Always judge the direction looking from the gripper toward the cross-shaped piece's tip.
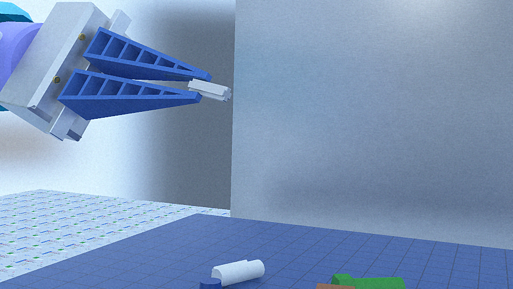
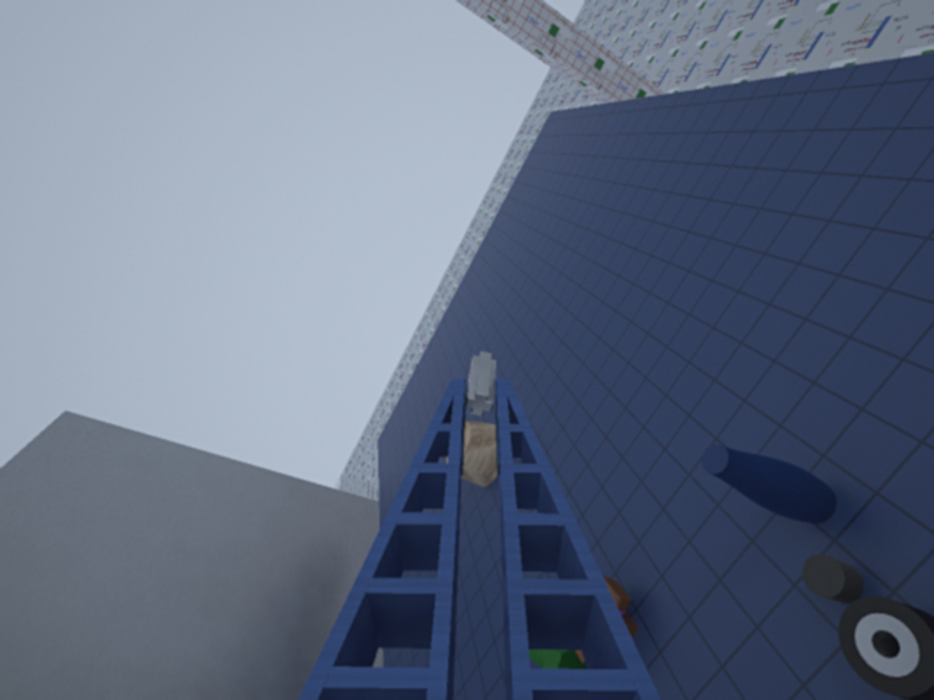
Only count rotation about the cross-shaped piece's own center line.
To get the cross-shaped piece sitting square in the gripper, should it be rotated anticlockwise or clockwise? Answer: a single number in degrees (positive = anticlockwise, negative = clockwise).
12.8
